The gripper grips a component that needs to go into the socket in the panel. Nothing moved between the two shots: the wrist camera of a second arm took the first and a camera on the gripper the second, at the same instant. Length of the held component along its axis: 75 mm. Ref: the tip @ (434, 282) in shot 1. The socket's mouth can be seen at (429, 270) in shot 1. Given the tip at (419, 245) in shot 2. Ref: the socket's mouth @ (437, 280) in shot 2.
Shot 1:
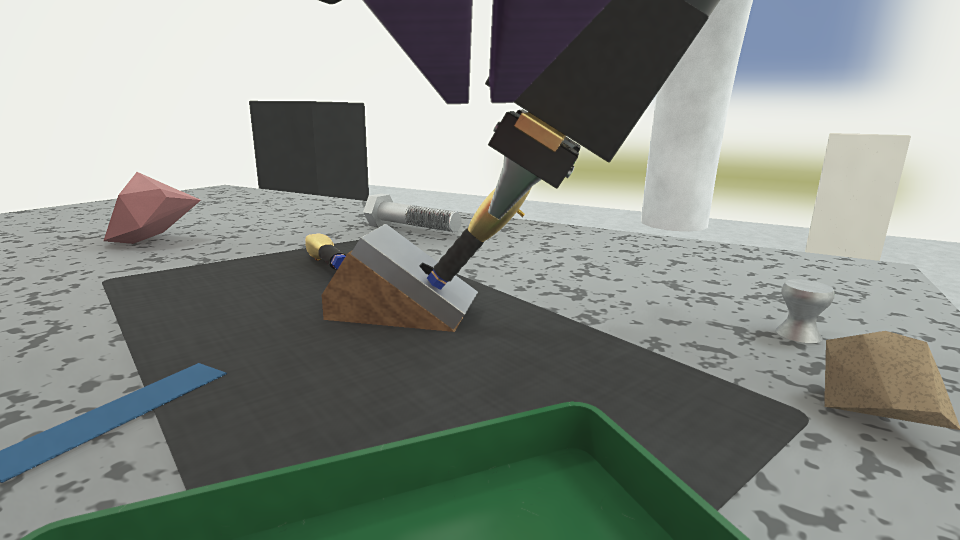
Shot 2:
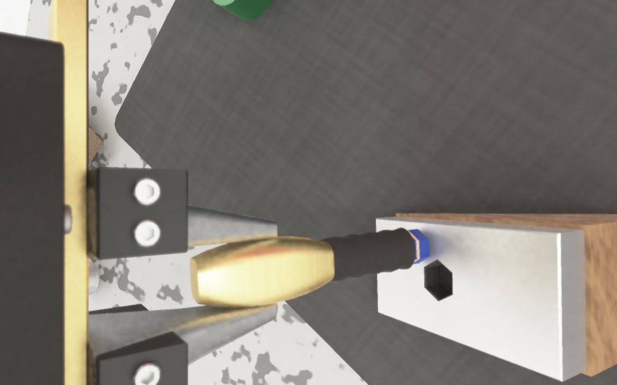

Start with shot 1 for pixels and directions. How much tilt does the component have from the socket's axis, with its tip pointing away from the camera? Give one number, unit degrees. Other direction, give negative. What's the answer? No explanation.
-2
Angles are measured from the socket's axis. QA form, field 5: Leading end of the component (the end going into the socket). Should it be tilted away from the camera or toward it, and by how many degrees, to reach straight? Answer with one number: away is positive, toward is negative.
2°
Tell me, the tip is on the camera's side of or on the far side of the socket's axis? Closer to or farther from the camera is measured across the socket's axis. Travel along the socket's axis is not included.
camera's side
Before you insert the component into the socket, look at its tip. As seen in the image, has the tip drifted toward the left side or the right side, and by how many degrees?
The left side, 5 degrees
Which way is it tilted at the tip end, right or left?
left
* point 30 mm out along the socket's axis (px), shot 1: (458, 229)
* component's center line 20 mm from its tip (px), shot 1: (457, 256)
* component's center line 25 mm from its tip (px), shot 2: (356, 255)
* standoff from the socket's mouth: 0.6 mm
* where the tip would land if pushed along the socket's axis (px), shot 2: (420, 245)
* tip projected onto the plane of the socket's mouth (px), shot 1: (434, 283)
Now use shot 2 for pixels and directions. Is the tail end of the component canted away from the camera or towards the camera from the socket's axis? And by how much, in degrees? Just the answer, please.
5 degrees away
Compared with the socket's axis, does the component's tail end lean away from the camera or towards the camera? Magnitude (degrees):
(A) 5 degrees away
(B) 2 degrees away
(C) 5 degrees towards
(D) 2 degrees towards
A
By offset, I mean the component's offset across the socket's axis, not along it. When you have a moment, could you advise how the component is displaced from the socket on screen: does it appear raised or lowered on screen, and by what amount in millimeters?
Raised, 11.9 mm
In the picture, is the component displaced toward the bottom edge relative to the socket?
No
